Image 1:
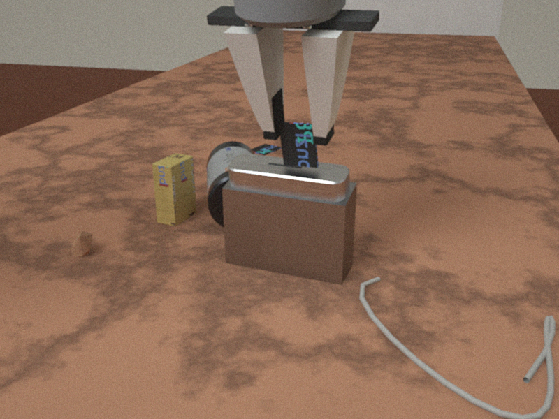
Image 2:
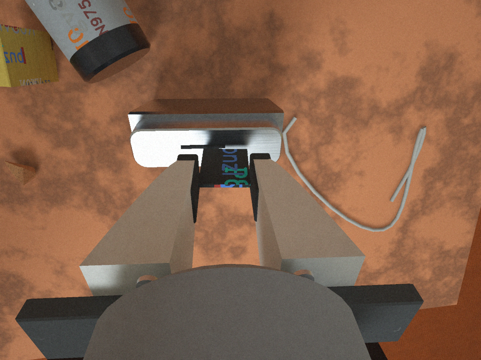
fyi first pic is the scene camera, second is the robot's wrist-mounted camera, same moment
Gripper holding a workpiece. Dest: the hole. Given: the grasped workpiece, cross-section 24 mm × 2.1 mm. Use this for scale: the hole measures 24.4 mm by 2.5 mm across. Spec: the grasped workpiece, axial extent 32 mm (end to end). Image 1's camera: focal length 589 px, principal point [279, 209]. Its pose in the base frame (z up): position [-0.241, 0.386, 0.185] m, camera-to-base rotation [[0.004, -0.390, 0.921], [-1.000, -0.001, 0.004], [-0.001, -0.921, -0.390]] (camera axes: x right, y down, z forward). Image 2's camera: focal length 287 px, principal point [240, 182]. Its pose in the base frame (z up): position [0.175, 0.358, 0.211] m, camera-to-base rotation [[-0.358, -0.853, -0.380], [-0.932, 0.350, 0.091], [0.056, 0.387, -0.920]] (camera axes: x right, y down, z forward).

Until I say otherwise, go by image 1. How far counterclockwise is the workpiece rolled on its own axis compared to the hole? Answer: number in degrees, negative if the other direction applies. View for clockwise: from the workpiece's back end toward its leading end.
0
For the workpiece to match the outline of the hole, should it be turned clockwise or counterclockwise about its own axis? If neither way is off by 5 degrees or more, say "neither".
neither
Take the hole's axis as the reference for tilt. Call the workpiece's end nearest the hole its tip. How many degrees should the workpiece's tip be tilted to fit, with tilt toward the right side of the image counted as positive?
-2°
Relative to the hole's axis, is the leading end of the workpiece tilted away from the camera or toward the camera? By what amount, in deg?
away, 1 degree
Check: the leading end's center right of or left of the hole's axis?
right
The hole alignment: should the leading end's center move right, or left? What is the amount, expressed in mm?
left, 11.0 mm
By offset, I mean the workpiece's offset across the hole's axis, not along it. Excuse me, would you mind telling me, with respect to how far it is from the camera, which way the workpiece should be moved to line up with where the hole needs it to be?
Farther from the camera
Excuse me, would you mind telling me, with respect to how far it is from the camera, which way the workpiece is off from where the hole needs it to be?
Too near the camera
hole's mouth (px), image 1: [284, 165]
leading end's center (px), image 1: [301, 165]
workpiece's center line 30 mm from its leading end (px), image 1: [296, 125]
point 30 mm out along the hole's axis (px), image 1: [281, 125]
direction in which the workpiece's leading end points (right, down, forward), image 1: [0.12, 0.80, 0.58]
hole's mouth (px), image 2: [202, 146]
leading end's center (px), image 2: [225, 150]
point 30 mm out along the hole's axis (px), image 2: [199, 177]
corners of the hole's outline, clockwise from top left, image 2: [180, 145], [225, 144], [225, 148], [180, 149]
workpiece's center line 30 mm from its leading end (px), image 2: [224, 183]
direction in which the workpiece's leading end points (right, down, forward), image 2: [-0.03, -0.61, 0.80]
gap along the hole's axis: 2.2 mm
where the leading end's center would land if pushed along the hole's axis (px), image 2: [225, 148]
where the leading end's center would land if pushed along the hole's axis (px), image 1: [301, 168]
